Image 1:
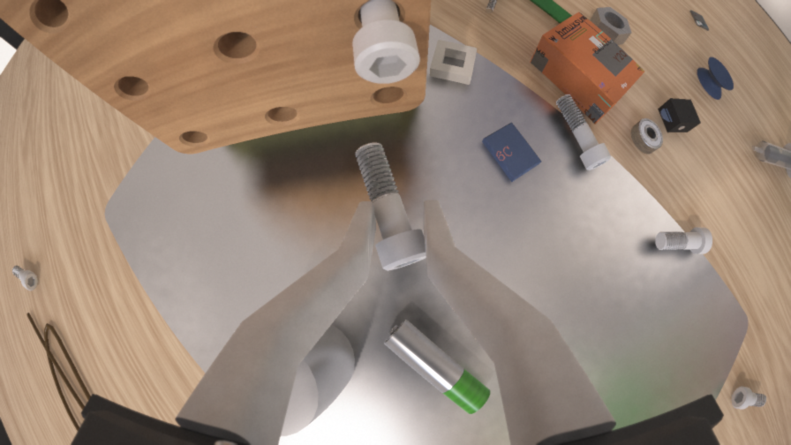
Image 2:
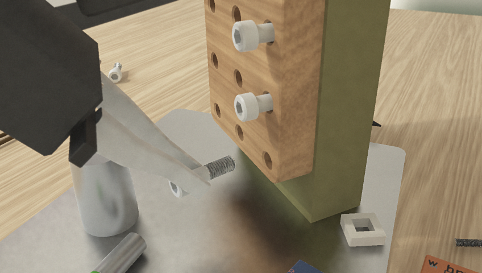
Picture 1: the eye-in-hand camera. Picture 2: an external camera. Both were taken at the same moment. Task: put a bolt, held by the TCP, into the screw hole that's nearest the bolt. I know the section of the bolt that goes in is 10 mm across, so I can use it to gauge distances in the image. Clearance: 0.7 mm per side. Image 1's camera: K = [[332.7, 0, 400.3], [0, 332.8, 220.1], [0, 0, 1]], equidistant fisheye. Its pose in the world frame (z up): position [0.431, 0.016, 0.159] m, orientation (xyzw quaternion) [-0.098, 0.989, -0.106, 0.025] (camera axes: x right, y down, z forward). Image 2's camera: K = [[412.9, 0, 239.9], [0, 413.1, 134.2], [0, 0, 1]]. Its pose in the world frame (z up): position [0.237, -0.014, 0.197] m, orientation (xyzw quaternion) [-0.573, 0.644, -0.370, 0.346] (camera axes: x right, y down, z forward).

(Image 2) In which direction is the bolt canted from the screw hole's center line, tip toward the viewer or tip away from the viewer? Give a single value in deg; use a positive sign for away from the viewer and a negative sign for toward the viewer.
9
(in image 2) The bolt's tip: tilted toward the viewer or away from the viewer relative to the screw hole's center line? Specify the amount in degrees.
9 degrees away
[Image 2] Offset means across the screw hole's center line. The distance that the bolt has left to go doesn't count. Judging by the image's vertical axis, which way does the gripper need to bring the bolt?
Down
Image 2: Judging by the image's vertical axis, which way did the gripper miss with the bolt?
Up
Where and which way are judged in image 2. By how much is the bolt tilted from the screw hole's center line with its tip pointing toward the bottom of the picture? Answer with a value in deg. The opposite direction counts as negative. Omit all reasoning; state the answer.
-6
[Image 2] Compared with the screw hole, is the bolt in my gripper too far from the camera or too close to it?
It's too far from the camera.
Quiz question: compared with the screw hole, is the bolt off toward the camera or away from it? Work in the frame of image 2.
Away from it
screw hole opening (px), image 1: [388, 97]
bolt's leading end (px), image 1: [368, 149]
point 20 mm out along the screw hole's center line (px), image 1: [396, 145]
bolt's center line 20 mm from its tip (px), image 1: [386, 202]
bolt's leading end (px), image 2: [231, 162]
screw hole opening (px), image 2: [266, 161]
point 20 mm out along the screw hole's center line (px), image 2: [238, 169]
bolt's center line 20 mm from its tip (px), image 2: [204, 173]
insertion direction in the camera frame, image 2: [0.90, -0.23, 0.37]
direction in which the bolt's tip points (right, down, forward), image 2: [0.81, -0.30, 0.51]
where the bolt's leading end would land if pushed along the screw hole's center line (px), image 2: [259, 154]
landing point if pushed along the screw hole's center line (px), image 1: [363, 101]
